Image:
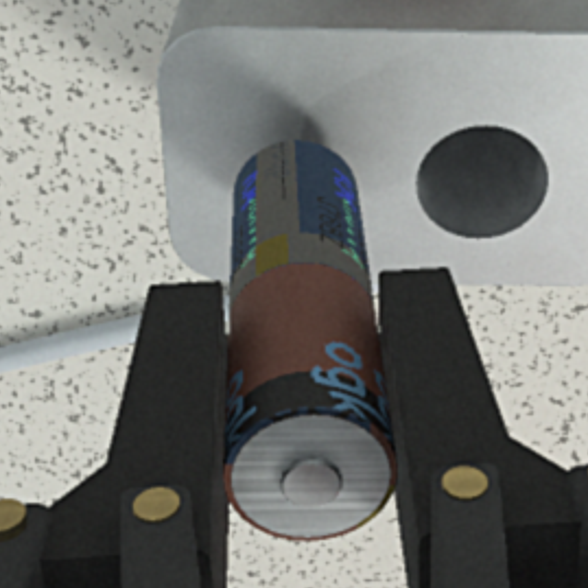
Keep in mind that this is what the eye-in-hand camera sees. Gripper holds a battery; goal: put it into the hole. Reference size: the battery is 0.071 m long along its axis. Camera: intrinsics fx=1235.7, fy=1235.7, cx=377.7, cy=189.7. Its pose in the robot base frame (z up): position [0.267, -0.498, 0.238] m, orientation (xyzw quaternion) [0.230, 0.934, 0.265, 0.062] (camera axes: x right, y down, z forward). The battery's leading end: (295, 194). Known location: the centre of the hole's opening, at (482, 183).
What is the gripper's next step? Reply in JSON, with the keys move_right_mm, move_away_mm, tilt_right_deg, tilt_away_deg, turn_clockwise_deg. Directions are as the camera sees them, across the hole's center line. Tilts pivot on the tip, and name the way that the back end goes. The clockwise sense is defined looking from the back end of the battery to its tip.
{"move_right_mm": 32.1, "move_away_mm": 3.5, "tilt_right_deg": -5, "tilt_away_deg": 3, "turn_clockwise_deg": 0}

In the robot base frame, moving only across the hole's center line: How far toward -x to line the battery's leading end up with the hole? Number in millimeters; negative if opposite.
27.4

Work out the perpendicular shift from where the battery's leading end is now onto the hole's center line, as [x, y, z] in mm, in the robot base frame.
[-27.4, 17.2, 0.0]

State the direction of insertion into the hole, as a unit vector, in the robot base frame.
[0.00, 0.00, -1.00]

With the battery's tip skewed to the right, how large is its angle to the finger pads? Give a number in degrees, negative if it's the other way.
0

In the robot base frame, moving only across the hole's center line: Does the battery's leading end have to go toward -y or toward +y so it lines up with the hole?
+y
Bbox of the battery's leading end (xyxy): [233, 139, 357, 247]
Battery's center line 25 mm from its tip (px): (300, 274)
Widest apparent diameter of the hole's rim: 133 px
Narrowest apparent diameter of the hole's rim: 112 px
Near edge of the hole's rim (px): (483, 125)
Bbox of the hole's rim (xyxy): [416, 125, 548, 238]
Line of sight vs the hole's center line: 32°
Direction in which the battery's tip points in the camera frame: [-0.08, -0.48, 0.87]
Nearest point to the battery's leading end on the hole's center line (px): (485, 206)
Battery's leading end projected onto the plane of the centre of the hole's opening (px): (297, 171)
